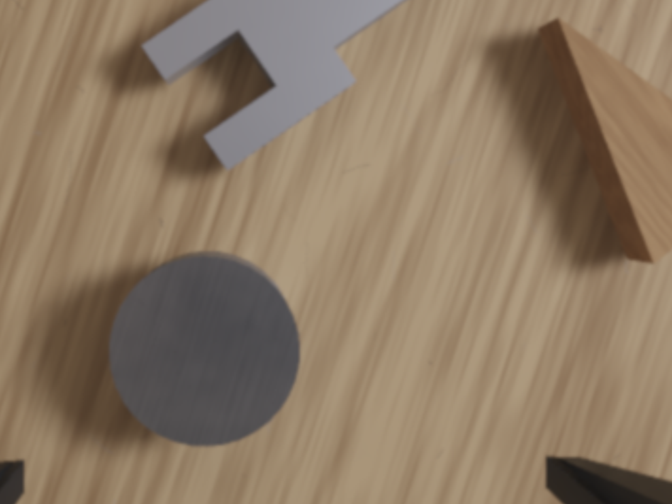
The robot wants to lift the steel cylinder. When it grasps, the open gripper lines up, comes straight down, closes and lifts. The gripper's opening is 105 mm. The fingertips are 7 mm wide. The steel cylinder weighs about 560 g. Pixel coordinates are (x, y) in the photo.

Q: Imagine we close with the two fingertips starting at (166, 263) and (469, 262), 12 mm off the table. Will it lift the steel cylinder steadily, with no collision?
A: No
